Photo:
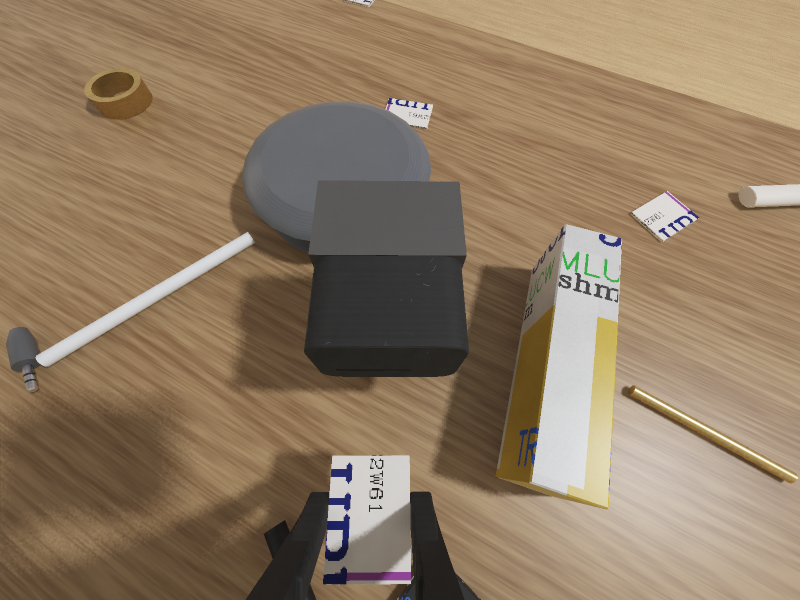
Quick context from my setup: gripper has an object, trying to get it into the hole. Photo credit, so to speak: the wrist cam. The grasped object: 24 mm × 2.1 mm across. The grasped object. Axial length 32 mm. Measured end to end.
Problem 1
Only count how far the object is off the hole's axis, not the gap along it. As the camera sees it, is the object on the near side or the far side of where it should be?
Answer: the far side
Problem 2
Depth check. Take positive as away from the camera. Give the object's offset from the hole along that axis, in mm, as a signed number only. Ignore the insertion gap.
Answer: +3.9
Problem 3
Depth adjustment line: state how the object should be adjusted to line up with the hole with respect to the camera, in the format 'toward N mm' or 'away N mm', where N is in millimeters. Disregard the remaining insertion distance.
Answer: toward 3.9 mm
